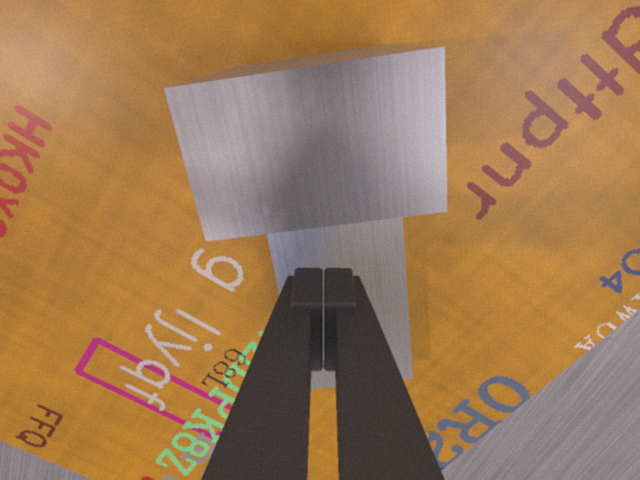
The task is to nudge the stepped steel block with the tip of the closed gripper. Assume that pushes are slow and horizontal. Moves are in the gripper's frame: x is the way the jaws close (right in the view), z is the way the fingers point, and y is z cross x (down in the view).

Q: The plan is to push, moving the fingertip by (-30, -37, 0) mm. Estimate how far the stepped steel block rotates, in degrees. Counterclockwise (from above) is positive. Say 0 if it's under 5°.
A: -16

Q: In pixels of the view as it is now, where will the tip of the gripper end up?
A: (179, 148)

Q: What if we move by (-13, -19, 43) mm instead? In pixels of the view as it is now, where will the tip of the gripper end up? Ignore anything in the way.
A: (282, 175)

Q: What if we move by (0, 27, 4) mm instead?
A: (323, 375)

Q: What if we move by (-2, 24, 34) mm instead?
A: (316, 306)
